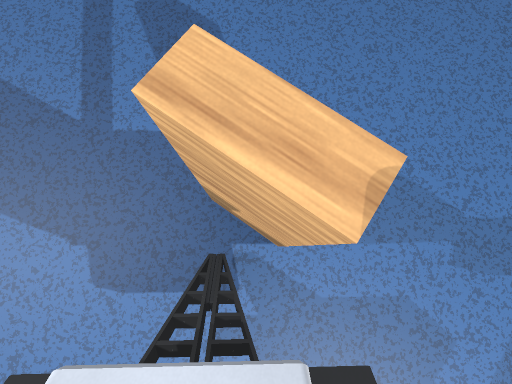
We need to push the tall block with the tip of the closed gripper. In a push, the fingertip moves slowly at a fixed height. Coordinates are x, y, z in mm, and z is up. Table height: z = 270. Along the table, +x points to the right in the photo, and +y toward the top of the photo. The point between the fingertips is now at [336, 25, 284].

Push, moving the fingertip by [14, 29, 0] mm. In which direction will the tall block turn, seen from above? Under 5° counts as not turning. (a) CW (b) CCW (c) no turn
a

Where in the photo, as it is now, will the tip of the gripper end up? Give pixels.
[243, 205]

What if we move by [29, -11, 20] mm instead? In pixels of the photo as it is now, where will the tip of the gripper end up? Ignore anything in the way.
[274, 284]
